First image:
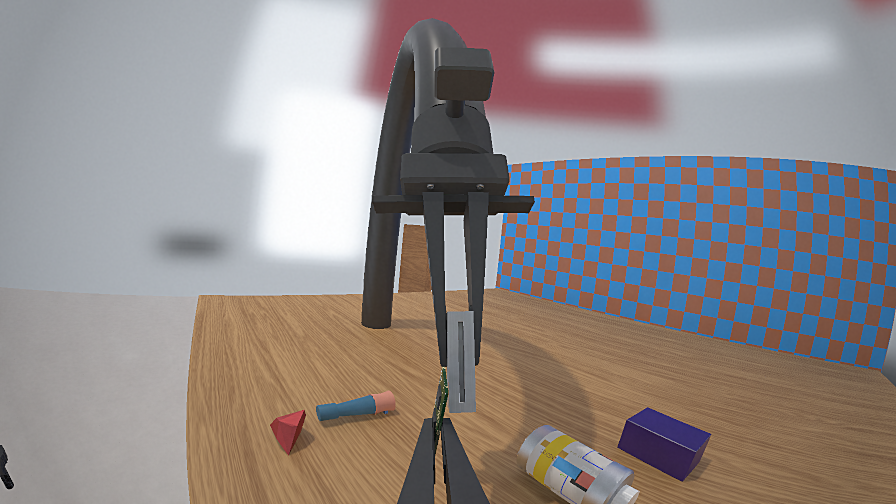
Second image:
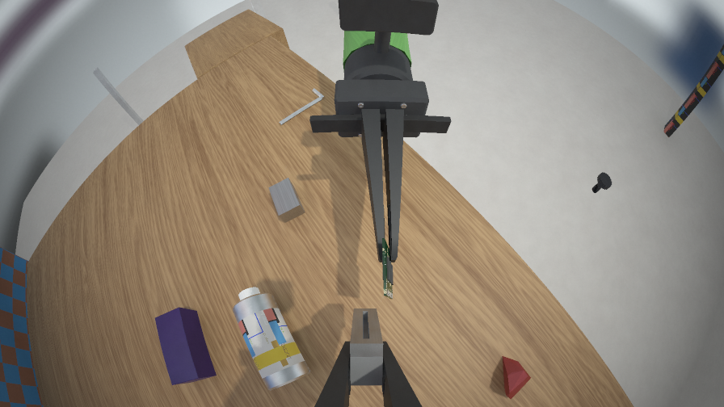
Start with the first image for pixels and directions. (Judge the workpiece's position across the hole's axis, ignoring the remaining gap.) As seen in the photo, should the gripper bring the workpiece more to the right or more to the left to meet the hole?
It should bring it more to the right.
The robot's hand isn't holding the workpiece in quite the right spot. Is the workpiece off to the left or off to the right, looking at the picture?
It's off to the left.
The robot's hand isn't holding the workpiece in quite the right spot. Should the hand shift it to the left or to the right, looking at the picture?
It should shift it to the right.
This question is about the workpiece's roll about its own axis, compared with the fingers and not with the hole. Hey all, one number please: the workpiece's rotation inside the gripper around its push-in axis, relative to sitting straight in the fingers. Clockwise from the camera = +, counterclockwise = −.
11°
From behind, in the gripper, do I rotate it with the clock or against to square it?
against
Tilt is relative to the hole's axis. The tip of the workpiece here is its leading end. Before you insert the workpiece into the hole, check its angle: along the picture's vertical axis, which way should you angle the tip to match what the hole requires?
Down
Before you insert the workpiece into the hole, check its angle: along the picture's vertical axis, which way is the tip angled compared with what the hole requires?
Up
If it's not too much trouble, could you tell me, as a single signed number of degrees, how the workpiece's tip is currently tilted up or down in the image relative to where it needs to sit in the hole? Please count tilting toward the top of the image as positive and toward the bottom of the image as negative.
+17°
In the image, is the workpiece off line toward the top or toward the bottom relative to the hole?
Toward the bottom
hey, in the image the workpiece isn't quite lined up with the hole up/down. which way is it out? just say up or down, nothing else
down
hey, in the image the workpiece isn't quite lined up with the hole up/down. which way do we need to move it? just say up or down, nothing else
up
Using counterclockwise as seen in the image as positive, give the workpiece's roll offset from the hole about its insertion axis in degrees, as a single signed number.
-11
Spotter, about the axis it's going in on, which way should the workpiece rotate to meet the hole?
Counterclockwise
